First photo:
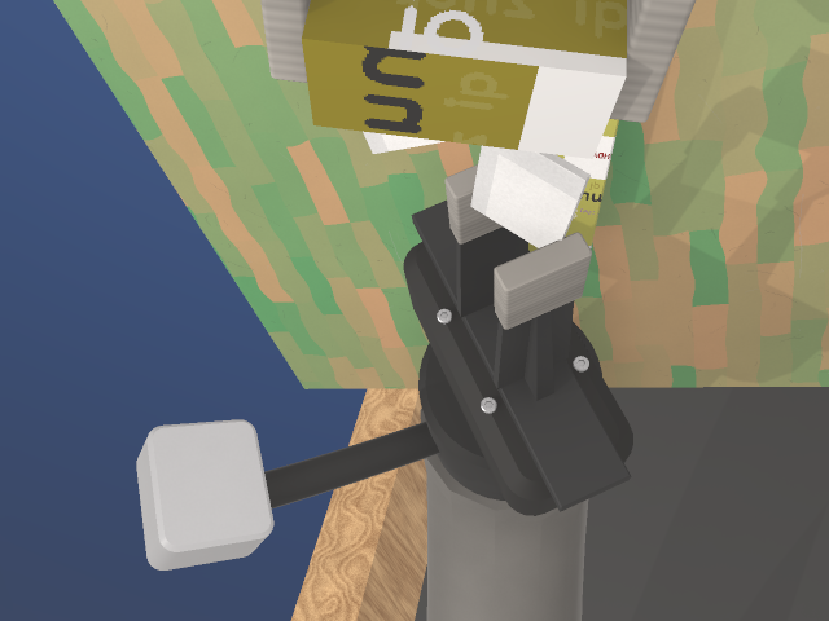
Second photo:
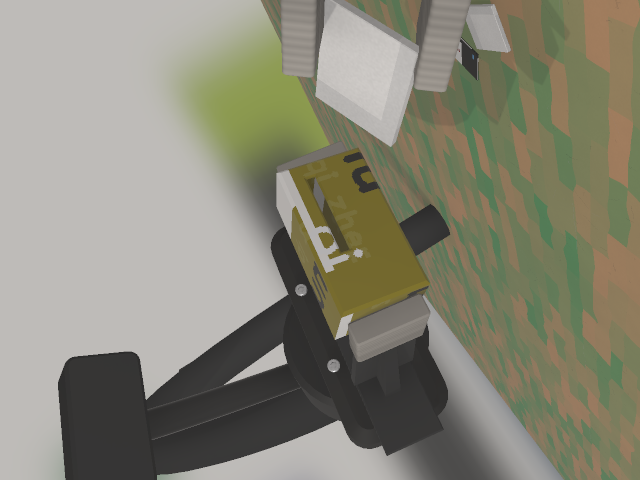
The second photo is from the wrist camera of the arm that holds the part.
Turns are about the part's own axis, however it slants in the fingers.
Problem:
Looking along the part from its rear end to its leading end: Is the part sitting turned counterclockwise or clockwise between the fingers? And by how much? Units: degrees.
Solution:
clockwise, 31.2°
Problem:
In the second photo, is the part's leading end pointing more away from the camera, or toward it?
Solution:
away
